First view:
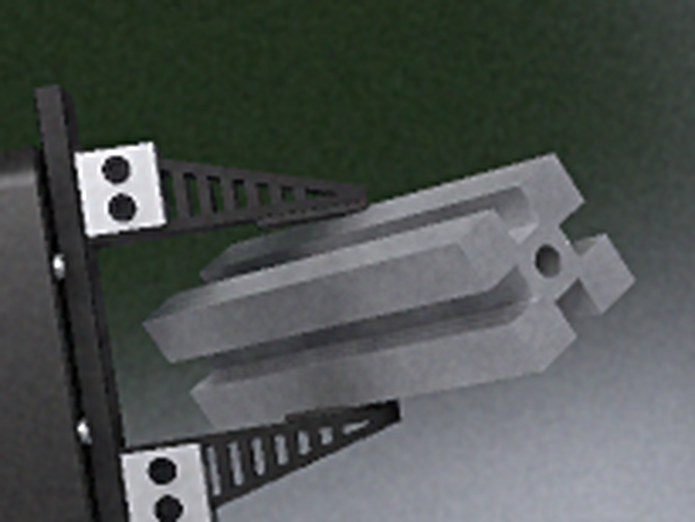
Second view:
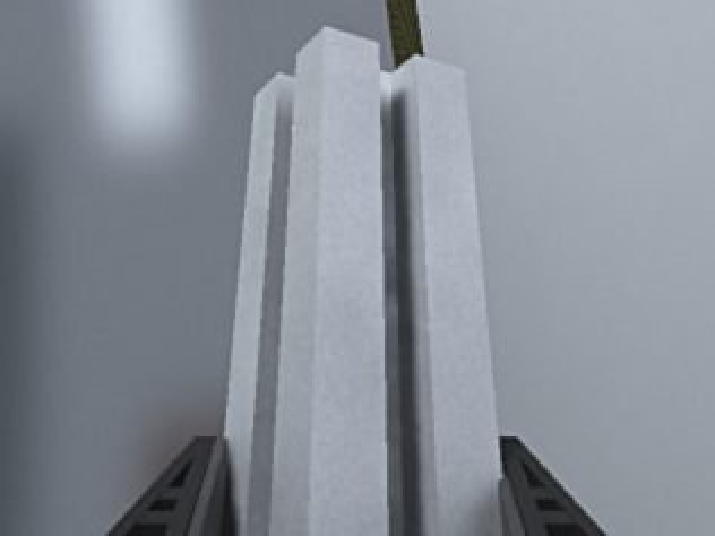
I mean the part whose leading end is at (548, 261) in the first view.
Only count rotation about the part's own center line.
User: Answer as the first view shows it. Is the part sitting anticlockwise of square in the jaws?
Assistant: yes

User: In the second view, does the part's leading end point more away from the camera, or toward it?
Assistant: away

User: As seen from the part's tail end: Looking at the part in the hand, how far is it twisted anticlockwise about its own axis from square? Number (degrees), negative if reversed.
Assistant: -30

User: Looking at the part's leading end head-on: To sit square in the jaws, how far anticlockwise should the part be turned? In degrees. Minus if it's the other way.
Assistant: -30

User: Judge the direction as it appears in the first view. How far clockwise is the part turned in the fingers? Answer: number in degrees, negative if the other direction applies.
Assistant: -30
